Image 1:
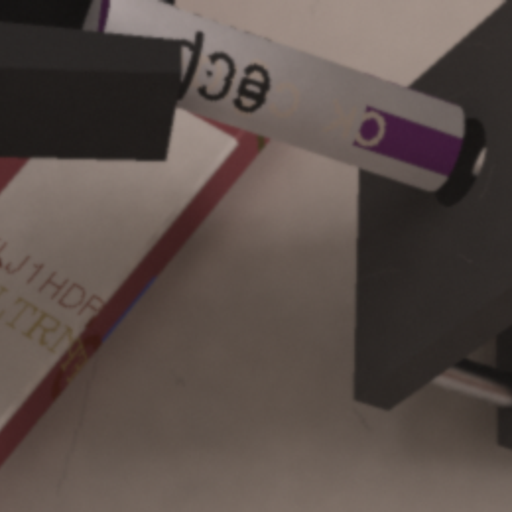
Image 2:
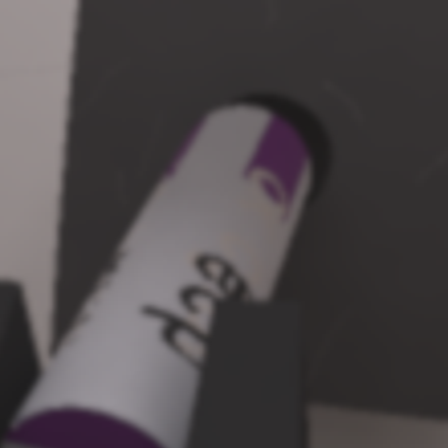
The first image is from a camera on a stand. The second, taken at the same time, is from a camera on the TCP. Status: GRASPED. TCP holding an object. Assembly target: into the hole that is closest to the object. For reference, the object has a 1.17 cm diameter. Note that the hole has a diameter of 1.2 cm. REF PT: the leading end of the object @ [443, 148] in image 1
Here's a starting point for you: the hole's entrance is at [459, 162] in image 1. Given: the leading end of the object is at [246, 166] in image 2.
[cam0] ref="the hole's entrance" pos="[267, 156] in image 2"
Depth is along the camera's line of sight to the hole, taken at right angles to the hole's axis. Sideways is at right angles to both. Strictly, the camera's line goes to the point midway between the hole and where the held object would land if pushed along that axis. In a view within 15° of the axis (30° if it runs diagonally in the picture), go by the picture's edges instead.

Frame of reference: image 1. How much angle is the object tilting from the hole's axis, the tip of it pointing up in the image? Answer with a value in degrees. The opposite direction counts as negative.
2
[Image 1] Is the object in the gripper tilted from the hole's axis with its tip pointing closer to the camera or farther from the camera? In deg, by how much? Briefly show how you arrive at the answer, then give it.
Tip at [443, 148]
30 mm back along its center line: [231, 76]
If it were straight, that would be at [242, 70]
The difference has a component of 10.7 px farther from the camera
At about 3.13 px/mm, that's 10.7 / 3.13 = 3.4 mm
Its tail end leans asin(3.4 / 30) = 7° that way, so its tip points closer to the camera
Final answer: 7° closer
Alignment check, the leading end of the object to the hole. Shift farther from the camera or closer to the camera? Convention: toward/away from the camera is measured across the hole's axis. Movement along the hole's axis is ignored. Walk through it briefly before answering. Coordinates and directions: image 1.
Image 1: tip at [443, 148], hole at [459, 162]
Image 2: tip at [246, 166], hole at [267, 156]
Let g be the gap along the axis, d the offset away from image 1's camera, and s the offset downward in image 1
s ≈ -0.9 mm
In image 1 it looks 2.6 mm out along the axis: 0.88 g + 0.47 d = 2.6
In image 2 it looks 1.6 mm out along the axis: 0.32 g + 0.86 d + 0.39 s = 1.6
Solving: g = 2.2 mm, d = 1.5 mm
Final answer: Closer
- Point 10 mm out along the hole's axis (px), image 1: [395, 137]
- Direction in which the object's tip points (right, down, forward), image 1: [0.88, 0.23, 0.42]
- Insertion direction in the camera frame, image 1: [0.82, 0.23, 0.52]
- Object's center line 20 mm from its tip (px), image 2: [197, 268]
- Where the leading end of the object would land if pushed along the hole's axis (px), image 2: [249, 158]
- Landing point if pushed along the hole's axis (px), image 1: [457, 153]
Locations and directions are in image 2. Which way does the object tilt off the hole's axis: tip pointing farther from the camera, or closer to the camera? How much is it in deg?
7° closer
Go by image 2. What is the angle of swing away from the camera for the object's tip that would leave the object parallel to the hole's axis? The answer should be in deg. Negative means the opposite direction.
7
